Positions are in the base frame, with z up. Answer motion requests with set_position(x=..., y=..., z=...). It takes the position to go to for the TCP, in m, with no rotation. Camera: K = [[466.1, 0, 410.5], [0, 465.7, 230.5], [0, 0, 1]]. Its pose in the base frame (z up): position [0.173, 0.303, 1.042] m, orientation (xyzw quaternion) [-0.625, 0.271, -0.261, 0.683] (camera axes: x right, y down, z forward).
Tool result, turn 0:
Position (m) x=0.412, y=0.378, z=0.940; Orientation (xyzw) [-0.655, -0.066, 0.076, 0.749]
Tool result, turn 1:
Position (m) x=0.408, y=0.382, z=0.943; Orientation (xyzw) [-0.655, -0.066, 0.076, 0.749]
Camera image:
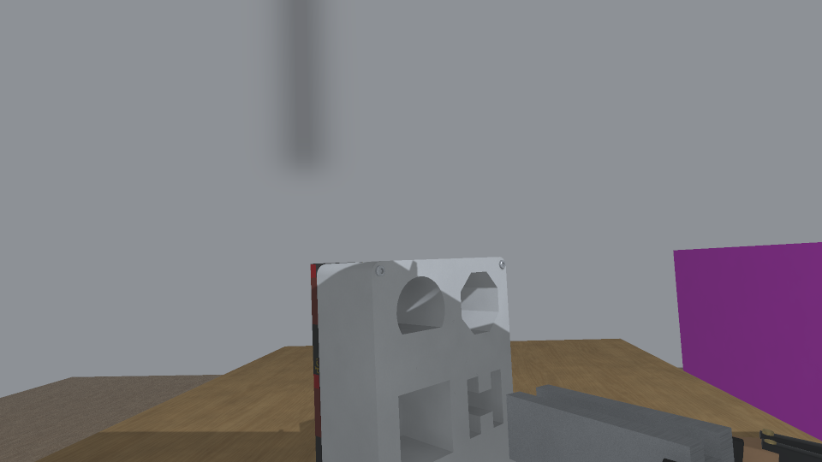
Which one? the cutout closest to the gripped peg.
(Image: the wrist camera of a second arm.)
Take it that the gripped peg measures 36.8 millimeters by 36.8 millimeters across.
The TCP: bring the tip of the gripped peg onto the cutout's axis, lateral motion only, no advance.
set_position(x=0.412, y=0.382, z=0.946)

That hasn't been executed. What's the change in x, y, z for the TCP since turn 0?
x=-0.004, y=0.004, z=0.003

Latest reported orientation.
[-0.655, -0.066, 0.076, 0.749]
